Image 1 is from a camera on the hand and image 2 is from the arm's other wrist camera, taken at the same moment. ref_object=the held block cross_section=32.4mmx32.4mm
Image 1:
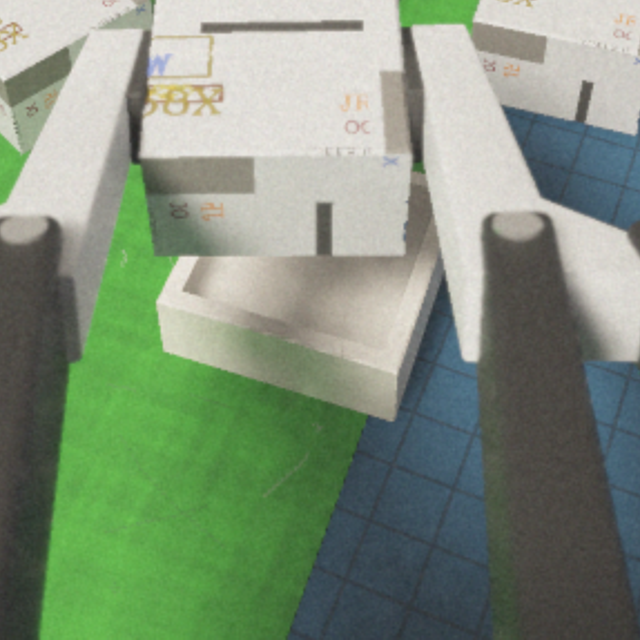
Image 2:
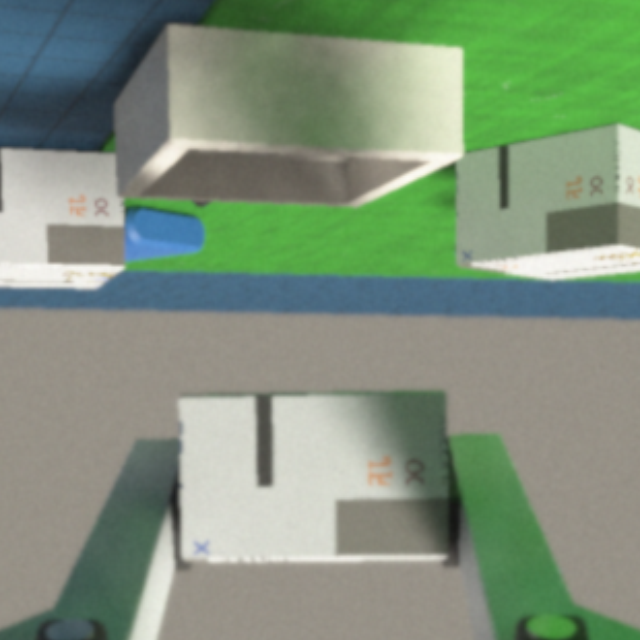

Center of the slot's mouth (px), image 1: (314, 239)
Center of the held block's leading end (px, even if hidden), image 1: (279, 164)
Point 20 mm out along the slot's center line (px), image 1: (314, 157)
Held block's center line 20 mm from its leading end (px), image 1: (275, 60)
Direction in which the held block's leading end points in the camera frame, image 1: [0.04, 0.70, 0.71]
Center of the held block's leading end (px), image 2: (314, 394)
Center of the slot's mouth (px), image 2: (277, 179)
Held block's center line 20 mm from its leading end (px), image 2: (317, 543)
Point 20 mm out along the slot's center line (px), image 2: (279, 322)
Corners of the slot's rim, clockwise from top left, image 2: (139, 195), (188, 148), (433, 161), (347, 203)
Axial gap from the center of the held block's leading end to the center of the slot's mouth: 30.6 mm
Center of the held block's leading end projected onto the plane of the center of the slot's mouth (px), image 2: (311, 163)
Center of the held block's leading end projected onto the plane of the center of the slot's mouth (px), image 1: (283, 293)
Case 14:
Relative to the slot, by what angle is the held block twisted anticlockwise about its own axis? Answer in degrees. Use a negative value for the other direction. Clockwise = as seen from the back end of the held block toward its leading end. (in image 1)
20
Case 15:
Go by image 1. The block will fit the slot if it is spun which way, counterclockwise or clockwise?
clockwise
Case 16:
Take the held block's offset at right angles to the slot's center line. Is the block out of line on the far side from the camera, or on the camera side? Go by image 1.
On the camera side, 10.5 mm.
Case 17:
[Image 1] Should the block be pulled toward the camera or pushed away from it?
pushed
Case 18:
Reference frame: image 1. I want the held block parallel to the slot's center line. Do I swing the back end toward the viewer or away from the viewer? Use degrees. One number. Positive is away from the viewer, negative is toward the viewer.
0
